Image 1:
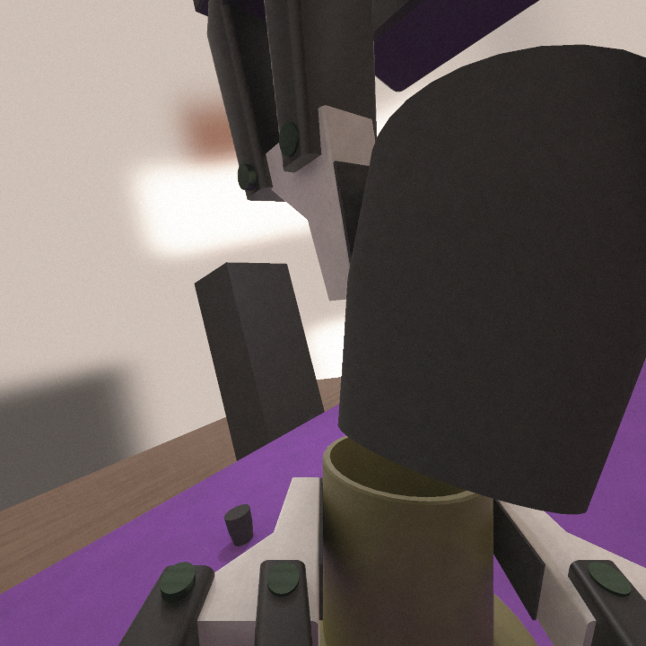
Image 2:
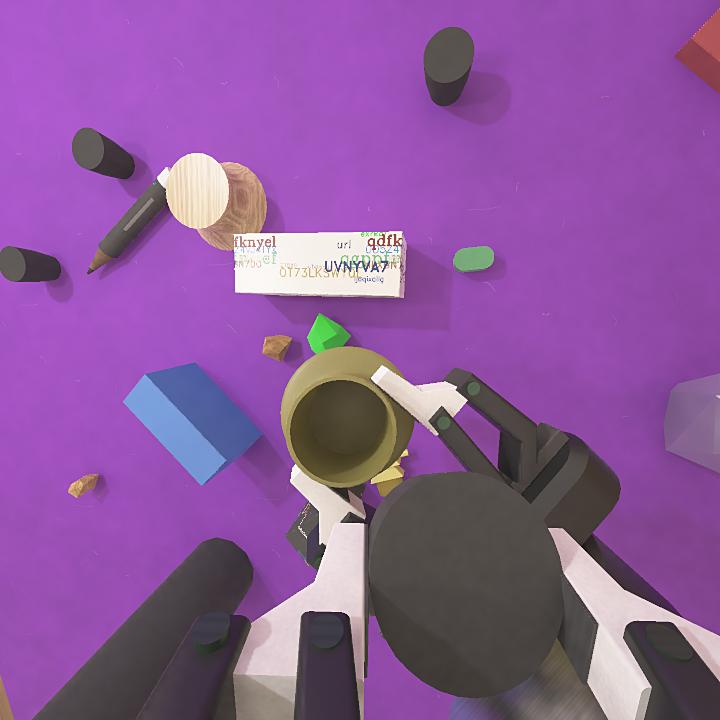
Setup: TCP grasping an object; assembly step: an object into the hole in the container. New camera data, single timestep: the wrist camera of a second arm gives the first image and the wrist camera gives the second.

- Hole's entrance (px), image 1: x=402, y=456
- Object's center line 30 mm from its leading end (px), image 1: x=489, y=215
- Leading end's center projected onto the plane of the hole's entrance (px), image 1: x=444, y=578

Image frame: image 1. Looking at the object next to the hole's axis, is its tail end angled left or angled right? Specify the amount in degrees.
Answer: Right, 11.6 deg
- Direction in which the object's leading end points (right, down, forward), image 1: [-0.25, 0.96, -0.13]
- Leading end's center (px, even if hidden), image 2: x=420, y=532
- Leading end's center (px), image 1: x=443, y=453
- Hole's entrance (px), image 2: x=341, y=431

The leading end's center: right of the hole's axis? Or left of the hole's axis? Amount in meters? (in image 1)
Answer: Right, 0.0061 m

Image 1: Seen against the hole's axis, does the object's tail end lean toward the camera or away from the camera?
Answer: Away
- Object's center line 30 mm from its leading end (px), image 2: x=457, y=566
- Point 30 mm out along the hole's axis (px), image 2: x=331, y=456

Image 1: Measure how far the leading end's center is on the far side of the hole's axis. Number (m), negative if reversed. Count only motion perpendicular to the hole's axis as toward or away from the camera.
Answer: -0.0322

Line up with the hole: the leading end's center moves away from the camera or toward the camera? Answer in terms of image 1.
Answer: Away
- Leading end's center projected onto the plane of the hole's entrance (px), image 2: x=412, y=510
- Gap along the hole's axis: 0.0142 m

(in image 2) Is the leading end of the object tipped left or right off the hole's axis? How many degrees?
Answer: Left, 5.9 deg

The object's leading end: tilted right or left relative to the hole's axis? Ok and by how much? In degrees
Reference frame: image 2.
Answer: Left, 5.9 deg
